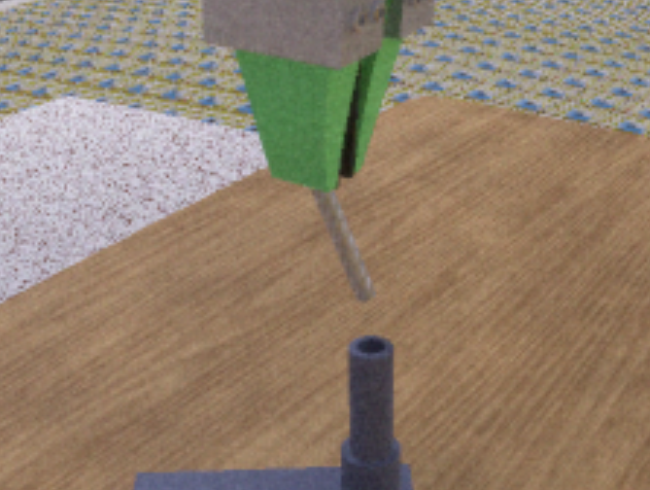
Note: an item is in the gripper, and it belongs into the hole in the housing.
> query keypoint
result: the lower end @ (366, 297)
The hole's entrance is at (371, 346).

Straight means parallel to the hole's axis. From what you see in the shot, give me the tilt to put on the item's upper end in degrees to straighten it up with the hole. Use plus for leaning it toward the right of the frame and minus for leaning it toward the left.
20°
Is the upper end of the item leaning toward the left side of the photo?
Yes
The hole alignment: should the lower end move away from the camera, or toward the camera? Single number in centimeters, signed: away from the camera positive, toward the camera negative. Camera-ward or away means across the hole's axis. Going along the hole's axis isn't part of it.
-1.32
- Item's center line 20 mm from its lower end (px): (332, 215)
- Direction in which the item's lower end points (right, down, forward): [0.40, 0.84, 0.36]
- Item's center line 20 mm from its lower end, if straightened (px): (365, 213)
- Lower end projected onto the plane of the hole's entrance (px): (366, 315)
